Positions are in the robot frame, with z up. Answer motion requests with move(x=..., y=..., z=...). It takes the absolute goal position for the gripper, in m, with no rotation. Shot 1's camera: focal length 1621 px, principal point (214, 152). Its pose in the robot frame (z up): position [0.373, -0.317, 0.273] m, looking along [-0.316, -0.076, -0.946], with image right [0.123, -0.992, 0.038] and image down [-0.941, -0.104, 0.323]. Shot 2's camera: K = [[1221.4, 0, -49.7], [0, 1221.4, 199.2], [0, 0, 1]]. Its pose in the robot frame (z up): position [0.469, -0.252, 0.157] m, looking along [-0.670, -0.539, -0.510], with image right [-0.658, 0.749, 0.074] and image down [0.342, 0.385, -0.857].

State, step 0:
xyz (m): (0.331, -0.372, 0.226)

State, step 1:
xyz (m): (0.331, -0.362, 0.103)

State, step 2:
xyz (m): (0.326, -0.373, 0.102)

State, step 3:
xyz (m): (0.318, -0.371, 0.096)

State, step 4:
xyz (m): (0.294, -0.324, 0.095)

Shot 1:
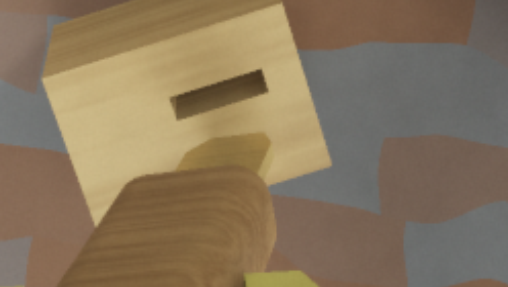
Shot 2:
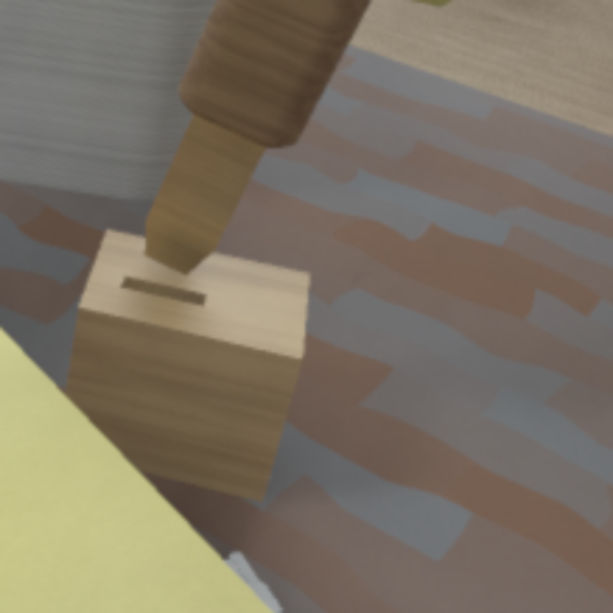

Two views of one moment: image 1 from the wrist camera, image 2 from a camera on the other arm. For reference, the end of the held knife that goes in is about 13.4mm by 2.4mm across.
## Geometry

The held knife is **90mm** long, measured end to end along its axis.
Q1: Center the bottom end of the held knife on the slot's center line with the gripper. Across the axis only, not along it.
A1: move(x=0.300, y=-0.320, z=0.095)

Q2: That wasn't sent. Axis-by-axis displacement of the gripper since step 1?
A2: (-0.037, 0.038, -0.008)

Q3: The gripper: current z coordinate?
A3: 0.095 m

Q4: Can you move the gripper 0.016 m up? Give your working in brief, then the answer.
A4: Now at (0.294, -0.324, 0.095)
Move by (0.000, 0.000, 0.016)
x: 0.294 + 0.000 = 0.294
y: -0.324 + 0.000 = -0.324
z: 0.095 + 0.016 = 0.111
=> move(x=0.294, y=-0.324, z=0.111)
